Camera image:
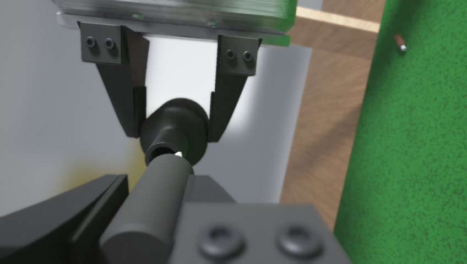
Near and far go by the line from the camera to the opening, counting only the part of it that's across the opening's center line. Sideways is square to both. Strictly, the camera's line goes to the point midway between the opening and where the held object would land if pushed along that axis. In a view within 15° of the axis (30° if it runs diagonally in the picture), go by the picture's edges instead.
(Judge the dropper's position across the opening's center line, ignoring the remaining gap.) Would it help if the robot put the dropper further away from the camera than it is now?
Yes
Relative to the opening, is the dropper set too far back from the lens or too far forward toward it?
Too far forward toward the lens, 6 mm.
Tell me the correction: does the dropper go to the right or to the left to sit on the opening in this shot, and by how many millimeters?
To the left, 5 millimeters
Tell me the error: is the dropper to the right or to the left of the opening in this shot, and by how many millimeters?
To the right, 5 millimeters
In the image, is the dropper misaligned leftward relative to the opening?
No
